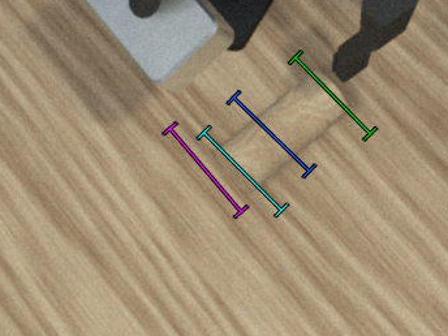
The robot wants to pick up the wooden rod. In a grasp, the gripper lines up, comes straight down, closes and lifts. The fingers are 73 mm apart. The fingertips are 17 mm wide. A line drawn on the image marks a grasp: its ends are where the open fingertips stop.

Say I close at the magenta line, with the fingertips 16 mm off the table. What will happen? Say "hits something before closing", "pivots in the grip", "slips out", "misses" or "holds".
misses
